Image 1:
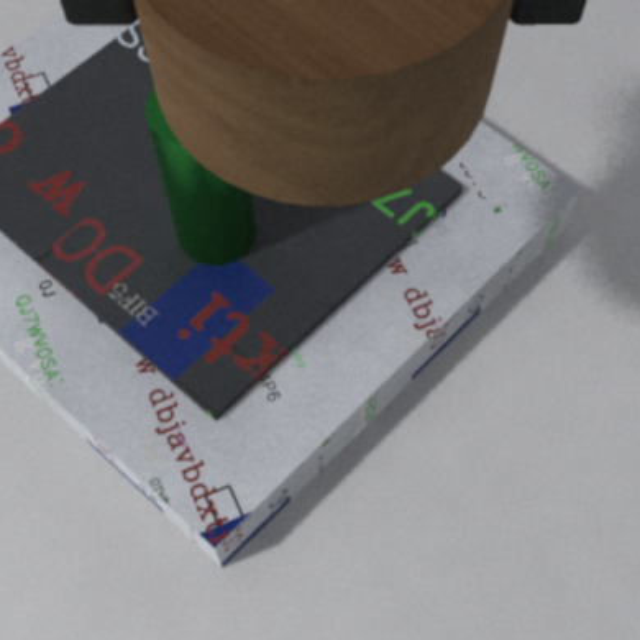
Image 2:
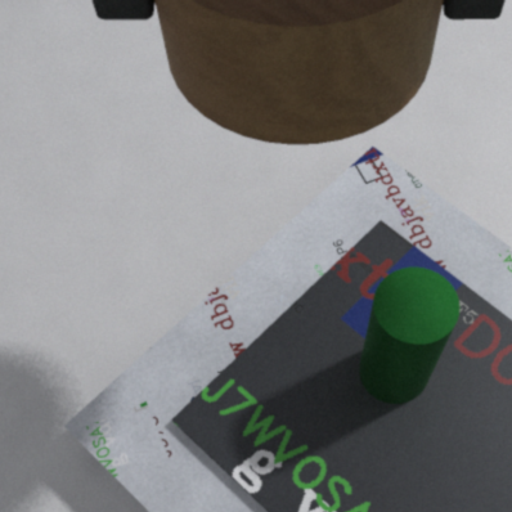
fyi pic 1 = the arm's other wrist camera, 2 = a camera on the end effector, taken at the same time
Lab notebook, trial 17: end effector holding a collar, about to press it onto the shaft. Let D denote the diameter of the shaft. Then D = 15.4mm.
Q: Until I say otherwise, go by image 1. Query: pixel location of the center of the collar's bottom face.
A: (323, 64)
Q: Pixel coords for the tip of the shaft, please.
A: (193, 107)
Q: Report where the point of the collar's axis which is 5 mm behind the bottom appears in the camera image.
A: (323, 28)
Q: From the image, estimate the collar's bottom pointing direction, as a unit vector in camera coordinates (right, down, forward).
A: [-0.01, 0.31, 0.95]
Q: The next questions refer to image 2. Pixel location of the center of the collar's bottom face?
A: (299, 44)
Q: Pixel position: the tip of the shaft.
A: (416, 304)
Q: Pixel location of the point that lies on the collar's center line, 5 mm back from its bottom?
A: (299, 13)
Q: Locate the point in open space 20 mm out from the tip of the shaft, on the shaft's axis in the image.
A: (437, 243)
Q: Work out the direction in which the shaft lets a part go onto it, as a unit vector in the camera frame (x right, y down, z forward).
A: [0.00, 0.35, 0.94]
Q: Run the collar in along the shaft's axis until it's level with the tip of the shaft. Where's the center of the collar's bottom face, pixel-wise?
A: (299, 184)
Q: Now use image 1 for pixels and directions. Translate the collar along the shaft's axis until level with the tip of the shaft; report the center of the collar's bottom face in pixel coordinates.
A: (323, 241)
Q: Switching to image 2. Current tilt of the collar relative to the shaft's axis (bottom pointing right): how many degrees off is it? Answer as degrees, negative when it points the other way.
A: 1
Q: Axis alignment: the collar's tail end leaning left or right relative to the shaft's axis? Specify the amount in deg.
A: left, 1°
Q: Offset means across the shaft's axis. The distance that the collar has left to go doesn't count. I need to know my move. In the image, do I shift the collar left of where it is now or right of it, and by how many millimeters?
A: Right of it, 24.3 mm
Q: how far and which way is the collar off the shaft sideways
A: 24.3 mm left
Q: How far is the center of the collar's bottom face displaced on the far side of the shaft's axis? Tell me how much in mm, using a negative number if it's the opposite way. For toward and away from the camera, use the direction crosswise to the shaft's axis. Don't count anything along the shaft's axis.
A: 22.4
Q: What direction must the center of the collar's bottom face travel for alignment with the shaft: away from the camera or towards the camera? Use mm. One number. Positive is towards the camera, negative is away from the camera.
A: 22.4
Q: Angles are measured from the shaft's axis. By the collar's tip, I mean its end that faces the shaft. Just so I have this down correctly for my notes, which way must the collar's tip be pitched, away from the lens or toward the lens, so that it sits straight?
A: Away
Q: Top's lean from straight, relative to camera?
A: 3° away from the camera.
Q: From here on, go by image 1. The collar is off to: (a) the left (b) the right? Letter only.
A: b
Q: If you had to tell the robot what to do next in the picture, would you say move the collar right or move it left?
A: I'd say move it left.
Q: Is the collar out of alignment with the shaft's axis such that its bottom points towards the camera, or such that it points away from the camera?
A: away
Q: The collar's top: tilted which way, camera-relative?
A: Toward the camera.
